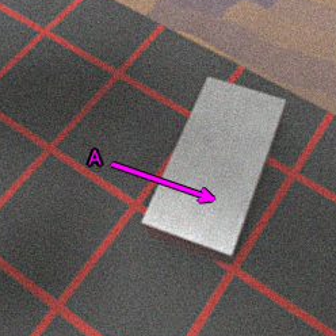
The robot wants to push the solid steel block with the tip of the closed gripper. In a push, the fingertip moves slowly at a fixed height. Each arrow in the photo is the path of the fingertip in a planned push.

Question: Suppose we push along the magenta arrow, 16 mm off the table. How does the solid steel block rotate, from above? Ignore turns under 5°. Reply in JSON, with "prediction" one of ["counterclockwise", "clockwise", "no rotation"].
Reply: {"prediction": "counterclockwise"}
